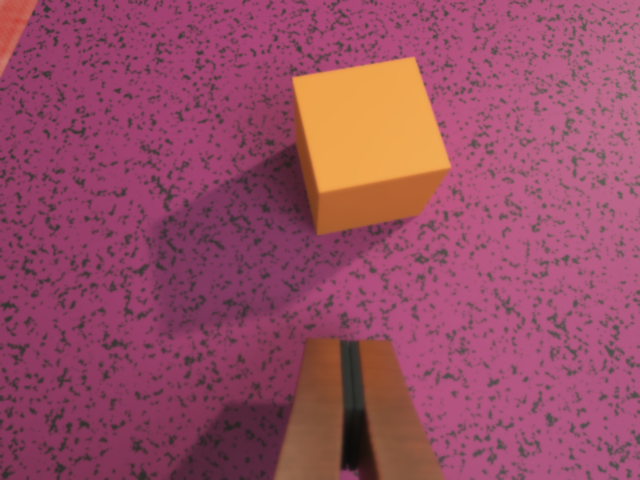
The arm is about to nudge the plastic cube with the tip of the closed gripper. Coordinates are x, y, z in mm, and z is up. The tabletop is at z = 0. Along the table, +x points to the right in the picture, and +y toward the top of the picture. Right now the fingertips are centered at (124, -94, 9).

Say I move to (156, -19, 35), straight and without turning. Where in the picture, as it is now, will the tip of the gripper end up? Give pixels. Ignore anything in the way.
(481, 46)

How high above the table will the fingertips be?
35 mm

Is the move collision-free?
No.
